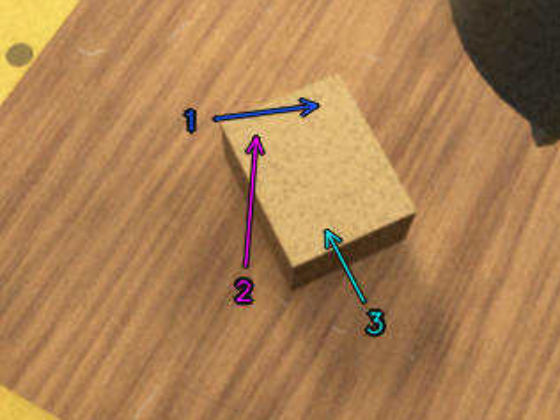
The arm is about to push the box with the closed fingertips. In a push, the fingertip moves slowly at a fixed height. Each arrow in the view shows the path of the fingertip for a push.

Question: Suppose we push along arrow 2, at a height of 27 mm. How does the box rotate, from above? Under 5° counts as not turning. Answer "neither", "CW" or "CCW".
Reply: CW
